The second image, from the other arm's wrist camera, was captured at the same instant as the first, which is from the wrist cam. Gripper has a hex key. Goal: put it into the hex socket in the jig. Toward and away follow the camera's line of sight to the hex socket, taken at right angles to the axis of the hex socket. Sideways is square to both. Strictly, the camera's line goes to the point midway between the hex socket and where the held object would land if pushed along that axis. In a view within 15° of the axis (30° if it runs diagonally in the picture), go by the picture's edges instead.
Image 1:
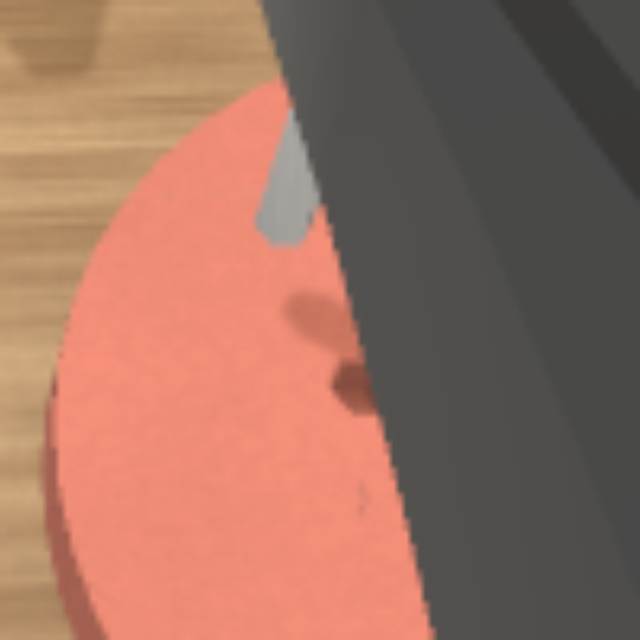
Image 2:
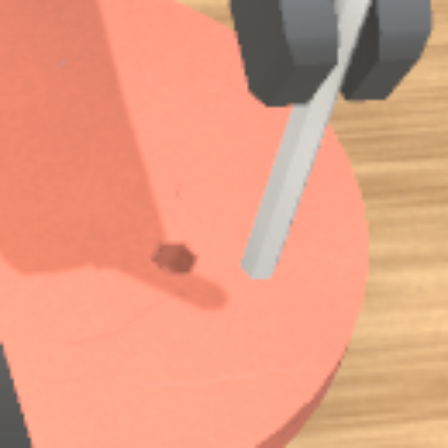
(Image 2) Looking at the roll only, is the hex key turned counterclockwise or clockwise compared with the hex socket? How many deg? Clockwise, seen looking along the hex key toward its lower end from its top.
Can't tell exactly from this view: somewhere between 28 deg clockwise and 0 deg. I'd look again from closer, or from another side.
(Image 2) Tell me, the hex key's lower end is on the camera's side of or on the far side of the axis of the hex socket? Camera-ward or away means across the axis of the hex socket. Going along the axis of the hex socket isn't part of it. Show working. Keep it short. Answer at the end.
Image 2: lower end at (257, 266), hex socket at (175, 255)
Image 1: lower end at (282, 226), hex socket at (366, 385)
Let g be the gap along the axis, d the offset away from image 2's camera, and s the offset to the right in image 2
s ≈ 7.0 mm
In image 2 it looks 0.7 mm out along the axis: 0.63 g + 0.78 d - 0.02 s = 0.7
In image 1 it looks 6.1 mm out along the axis: 0.55 g - 0.83 d - 0.11 s = 6.1
Solving: g = 6.4 mm, d = -4.1 mm
=> Camera's side
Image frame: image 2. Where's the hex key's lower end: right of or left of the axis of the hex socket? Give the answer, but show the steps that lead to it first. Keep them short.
Lower end at (257, 266), hex socket at (175, 255)
Gap along the axis ≈ 6.4 mm
Pushed straight in, it lands at (243, 311)
Its miss has a component of 81.1 px right
Scale that way ≈ 11.5 px/mm
Offset = 81.1 / 11.5 = 7.1 mm
=> Right
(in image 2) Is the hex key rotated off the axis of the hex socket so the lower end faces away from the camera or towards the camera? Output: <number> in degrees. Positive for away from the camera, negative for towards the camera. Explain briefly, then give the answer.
Lower end at (257, 266)
30 mm back along its center line: (345, 12)
If it were straight, that would be at (337, 13)
The difference has a component of 2.1 px away from the camera
At about 10.06 px/mm, that's 2.1 / 10.06 = 0.2 mm
Its top leans asin(0.2 / 30) = 0° that way
=> 0
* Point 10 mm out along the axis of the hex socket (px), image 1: (409, 289)
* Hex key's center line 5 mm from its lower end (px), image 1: (299, 175)
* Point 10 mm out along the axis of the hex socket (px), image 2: (194, 183)
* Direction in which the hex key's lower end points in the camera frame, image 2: [-0.04, 0.51, 0.86]
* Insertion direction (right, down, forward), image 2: [-0.01, 0.51, 0.86]
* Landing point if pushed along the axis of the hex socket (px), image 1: (259, 288)
